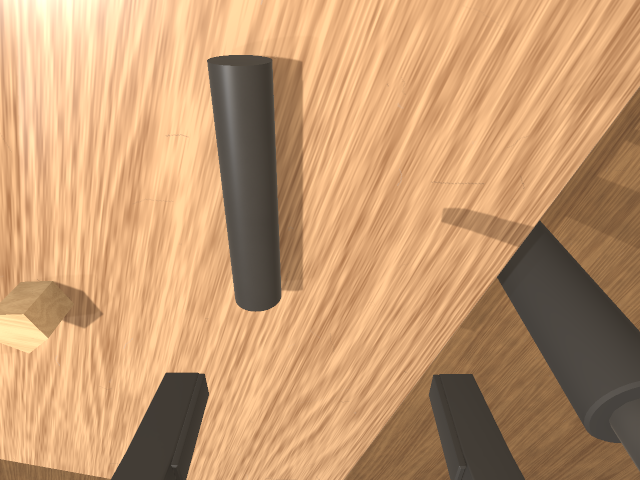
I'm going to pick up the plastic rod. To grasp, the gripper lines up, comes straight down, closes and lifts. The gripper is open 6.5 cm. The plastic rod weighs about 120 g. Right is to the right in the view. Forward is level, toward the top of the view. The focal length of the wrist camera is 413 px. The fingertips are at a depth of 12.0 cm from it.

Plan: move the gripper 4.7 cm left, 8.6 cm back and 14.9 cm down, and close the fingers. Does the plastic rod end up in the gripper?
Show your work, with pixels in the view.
Open fingertips: (207, 288) and (299, 288)
Their height above the table: 1.5 cm
Way in: clear.
The fingers overlap it by 1.8 cm from their tips.
Width at the pads: 3.2 cm
Once gripped, the pads press on it head-on.
Weight: about 120 g
Center of mass: (250, 197), 7.3 cm horizontally from the middle of where it's gripped
The pads can hold that.
Answer: Yes
